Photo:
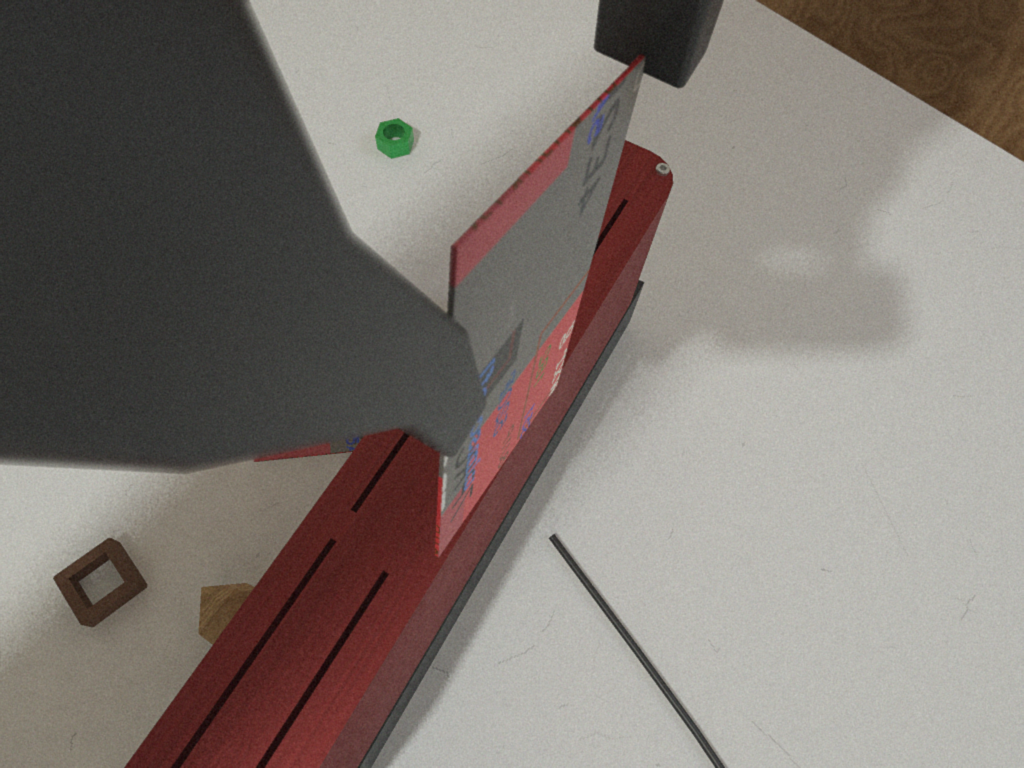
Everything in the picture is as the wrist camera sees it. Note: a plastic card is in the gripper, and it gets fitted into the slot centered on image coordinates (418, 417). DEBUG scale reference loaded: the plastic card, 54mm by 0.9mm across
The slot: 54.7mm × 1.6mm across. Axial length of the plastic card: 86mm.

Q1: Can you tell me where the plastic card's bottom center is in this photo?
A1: [501, 462]
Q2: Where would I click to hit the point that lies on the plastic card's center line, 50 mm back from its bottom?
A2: [530, 317]
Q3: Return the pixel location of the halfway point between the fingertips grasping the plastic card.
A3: [544, 211]
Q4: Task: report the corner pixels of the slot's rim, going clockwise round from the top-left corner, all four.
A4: [471, 335], [476, 338], [358, 510], [352, 507]
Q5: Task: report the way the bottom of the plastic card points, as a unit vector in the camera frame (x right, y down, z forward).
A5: [-0.11, 0.59, 0.80]
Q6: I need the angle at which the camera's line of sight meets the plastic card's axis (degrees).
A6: 30 degrees
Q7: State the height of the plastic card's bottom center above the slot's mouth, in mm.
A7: 7 mm
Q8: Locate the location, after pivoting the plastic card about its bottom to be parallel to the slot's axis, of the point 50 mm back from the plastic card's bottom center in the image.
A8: [509, 362]
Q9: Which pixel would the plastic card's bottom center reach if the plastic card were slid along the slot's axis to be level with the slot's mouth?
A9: [501, 472]
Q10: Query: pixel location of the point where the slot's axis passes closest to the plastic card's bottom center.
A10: [415, 406]
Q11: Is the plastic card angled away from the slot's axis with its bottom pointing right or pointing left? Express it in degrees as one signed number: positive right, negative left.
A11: -5
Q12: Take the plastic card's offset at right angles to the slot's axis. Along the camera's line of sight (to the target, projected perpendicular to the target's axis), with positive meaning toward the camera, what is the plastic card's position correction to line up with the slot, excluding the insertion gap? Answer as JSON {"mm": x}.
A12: {"mm": -16}
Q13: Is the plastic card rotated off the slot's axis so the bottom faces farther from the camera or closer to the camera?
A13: closer
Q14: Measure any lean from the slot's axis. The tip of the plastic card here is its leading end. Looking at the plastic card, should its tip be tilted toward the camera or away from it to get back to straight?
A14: away
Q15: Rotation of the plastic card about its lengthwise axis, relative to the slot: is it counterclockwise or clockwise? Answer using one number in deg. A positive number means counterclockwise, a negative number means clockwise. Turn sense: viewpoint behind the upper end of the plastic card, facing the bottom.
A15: -1
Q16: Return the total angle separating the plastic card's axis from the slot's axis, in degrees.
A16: 12 degrees
